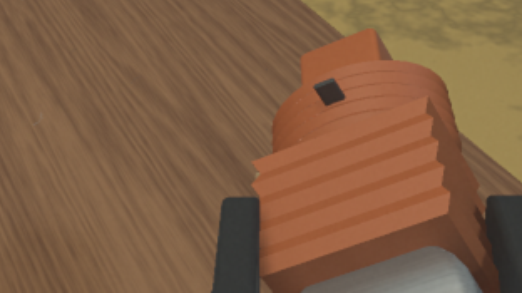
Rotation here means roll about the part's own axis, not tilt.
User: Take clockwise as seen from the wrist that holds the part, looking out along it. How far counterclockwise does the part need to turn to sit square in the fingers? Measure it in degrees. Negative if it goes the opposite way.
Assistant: -25.9
